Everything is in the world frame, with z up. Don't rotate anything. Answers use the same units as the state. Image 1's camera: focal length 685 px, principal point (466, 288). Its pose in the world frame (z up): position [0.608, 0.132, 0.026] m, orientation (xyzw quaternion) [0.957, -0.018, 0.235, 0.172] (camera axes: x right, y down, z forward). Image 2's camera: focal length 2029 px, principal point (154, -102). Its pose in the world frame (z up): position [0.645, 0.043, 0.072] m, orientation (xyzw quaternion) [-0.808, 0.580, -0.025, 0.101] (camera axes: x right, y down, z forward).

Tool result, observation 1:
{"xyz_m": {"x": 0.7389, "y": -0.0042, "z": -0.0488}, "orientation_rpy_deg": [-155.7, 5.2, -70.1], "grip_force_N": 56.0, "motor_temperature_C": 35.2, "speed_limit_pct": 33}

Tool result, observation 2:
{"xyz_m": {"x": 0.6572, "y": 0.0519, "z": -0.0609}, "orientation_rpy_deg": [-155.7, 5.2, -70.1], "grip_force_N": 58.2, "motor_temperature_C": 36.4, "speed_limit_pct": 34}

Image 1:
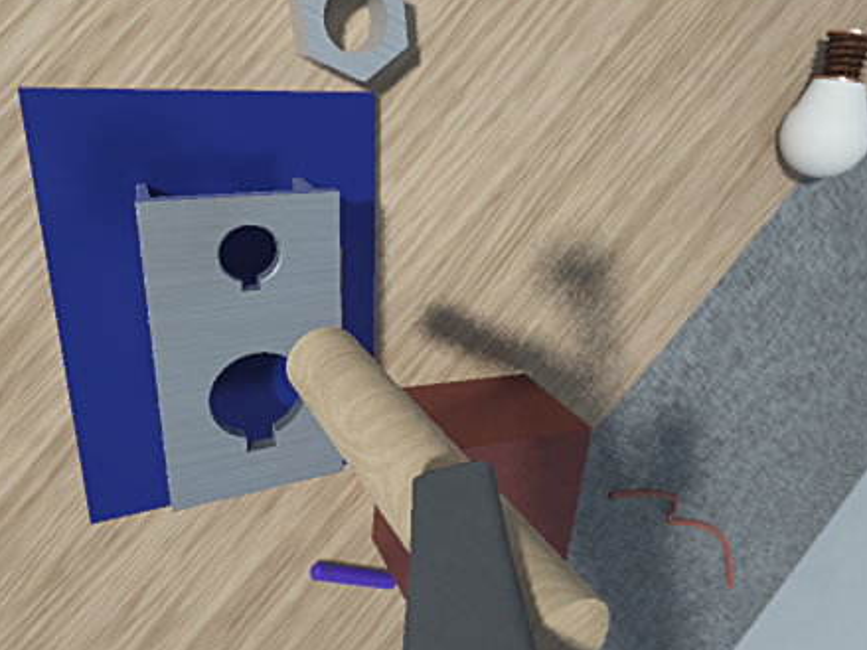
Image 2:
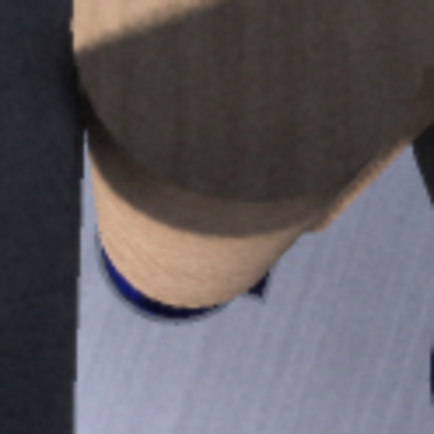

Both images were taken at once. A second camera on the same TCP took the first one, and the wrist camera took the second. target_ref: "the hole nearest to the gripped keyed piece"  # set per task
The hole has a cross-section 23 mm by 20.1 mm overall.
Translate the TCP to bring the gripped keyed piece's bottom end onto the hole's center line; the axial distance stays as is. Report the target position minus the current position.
{"x": -0.0031, "y": 0.0059, "z": 0.0000}
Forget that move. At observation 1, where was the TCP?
{"x": 0.7389, "y": -0.0042, "z": -0.0488}
